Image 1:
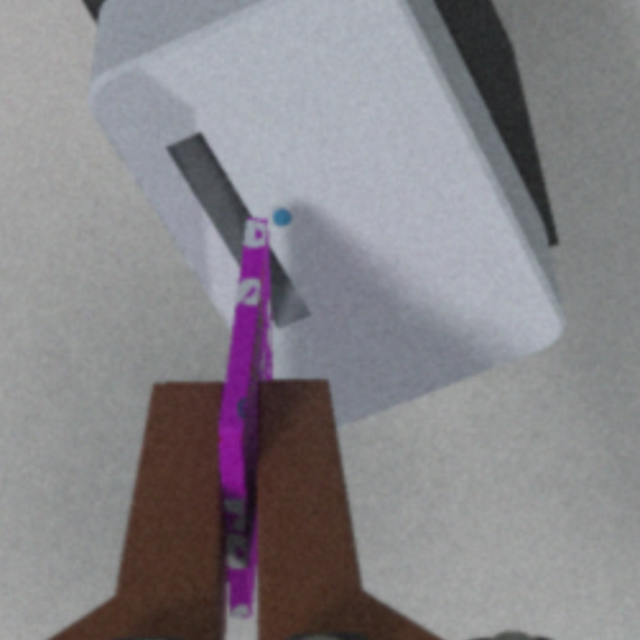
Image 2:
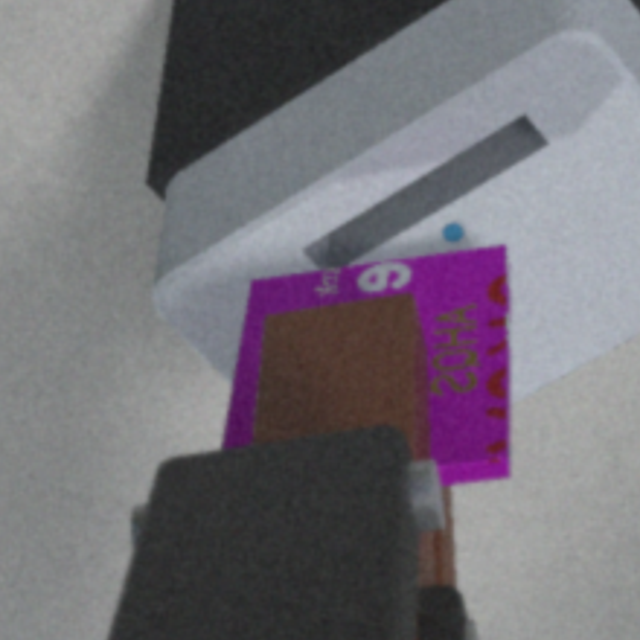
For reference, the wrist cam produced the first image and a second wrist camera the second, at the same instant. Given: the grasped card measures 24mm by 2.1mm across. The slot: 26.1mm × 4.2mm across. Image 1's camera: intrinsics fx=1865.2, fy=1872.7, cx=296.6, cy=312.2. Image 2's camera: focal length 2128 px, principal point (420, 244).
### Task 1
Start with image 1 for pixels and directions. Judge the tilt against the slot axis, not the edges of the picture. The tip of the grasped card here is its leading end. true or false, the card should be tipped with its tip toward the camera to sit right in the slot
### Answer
false
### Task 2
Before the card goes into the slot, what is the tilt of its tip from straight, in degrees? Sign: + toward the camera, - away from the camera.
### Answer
+2°
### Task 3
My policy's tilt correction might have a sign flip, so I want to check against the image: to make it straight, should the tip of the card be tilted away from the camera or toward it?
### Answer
The tip should be tilted away from the camera.
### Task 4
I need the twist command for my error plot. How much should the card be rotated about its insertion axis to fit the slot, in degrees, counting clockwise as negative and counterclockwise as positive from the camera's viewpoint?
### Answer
25°
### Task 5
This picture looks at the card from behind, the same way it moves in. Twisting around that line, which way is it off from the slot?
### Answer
Clockwise.
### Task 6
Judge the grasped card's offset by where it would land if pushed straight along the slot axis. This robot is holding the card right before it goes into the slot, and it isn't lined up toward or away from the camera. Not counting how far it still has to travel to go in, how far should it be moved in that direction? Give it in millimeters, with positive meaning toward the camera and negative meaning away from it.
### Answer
+4.5 mm
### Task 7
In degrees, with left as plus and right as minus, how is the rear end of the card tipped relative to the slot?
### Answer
+4°
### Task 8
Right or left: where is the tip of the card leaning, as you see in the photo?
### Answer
right
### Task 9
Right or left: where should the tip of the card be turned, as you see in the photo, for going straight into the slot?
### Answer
left
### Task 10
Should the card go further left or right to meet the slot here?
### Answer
left
